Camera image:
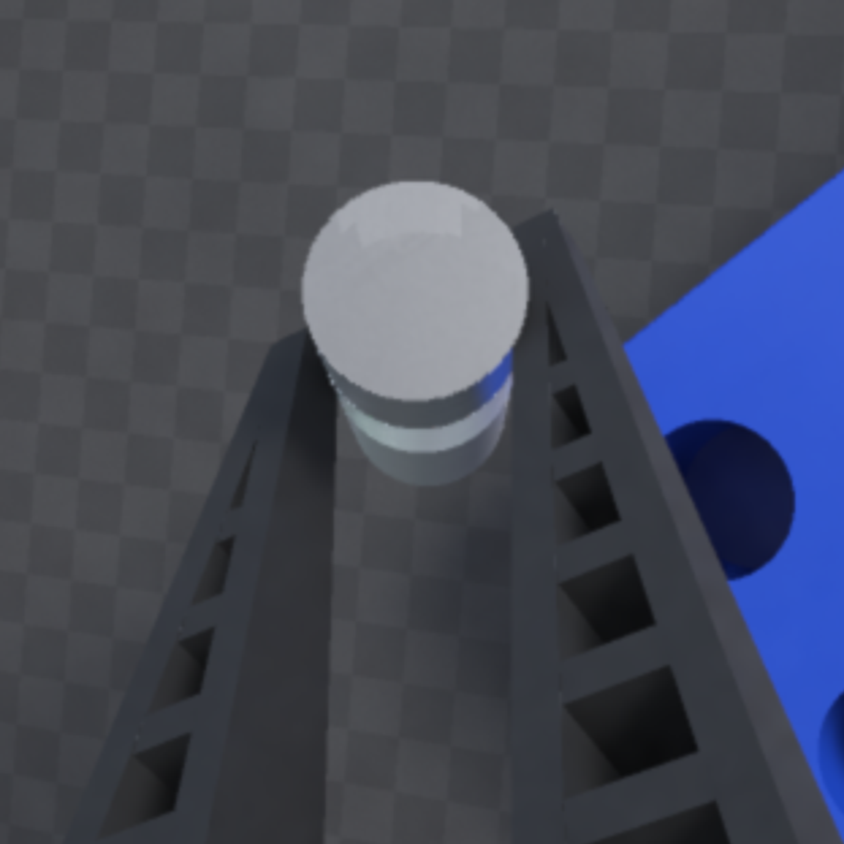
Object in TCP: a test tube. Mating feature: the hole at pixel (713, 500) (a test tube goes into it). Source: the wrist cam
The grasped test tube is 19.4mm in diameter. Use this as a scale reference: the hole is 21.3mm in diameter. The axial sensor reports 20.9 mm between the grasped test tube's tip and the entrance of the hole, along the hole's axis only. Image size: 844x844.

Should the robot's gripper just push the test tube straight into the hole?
Not yet. Swing the test tube's tail end 7° down in the image and 21° away from the camera, pivoting on its tip. Move the test tube 11.1 mm down in the image and 32.0 mm towards the camera. Then guide it straight in.
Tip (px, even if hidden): [428, 410]
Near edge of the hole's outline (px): [795, 501]
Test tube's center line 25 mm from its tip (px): [424, 374]
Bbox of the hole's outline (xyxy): [634, 419, 795, 582]
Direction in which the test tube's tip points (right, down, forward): [0.00, 0.22, 0.97]
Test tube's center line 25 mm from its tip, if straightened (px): [344, 403]
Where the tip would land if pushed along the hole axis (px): [484, 414]
